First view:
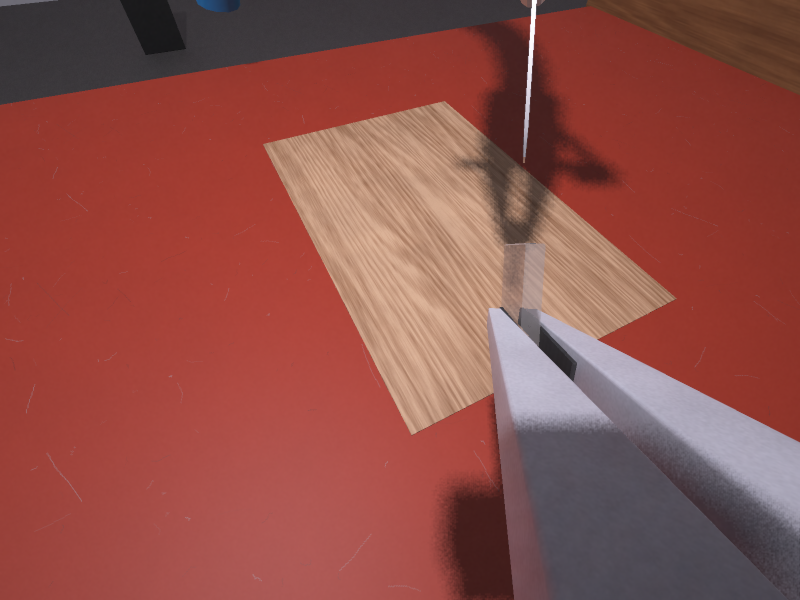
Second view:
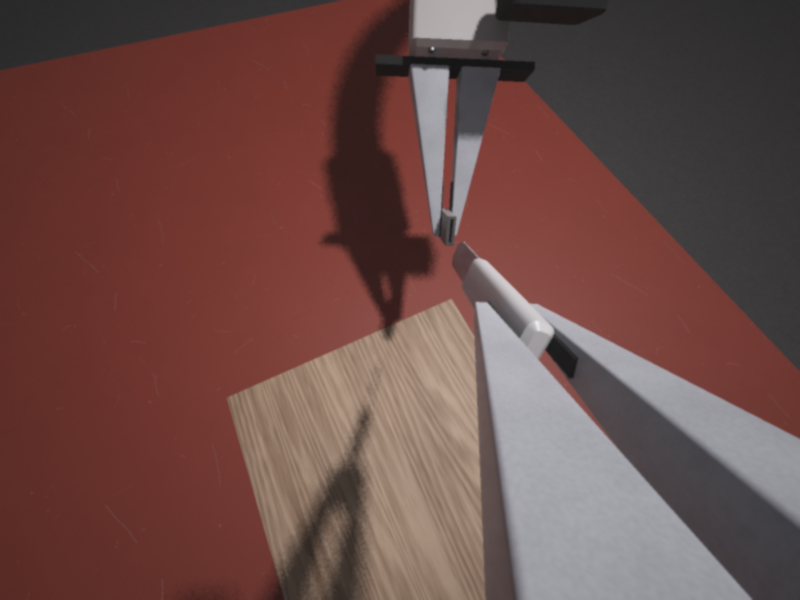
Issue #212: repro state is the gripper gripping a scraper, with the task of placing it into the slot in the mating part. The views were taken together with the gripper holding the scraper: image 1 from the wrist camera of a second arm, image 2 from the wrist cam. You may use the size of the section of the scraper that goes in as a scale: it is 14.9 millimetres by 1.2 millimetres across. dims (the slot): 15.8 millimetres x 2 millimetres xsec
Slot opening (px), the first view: (523, 243)
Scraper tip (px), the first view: (524, 160)
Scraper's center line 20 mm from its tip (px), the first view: (528, 94)
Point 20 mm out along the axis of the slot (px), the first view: (527, 178)
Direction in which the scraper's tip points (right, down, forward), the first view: [-0.02, 0.99, 0.12]
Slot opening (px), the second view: (450, 231)
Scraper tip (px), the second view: (455, 250)
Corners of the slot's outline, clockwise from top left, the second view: (450, 219), (453, 219), (451, 243), (448, 243)
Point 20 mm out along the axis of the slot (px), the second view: (456, 237)
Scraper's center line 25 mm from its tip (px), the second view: (464, 261)
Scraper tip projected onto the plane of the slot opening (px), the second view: (448, 241)
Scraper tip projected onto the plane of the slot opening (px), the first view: (519, 244)
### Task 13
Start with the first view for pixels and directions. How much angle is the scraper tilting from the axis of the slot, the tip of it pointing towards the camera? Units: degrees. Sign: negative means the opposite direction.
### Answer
0
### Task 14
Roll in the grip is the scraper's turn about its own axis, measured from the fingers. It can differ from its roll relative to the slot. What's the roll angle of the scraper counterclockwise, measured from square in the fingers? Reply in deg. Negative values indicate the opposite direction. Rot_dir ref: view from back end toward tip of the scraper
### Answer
-19
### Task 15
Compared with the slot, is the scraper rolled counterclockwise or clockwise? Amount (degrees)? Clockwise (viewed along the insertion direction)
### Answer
19 deg clockwise
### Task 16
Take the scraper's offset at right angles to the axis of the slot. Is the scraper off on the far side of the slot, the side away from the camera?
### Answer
Yes
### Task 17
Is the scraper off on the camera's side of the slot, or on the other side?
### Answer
the other side
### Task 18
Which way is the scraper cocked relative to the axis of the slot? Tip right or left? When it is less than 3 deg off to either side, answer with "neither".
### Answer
neither
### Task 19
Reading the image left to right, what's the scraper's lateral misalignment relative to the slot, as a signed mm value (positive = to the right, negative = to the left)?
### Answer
-1.3 mm
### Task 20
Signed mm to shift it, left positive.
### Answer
-1.3 mm
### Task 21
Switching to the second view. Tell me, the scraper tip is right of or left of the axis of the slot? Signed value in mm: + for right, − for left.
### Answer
-1.2
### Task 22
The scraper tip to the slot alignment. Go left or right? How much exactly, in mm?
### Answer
1.2 mm right
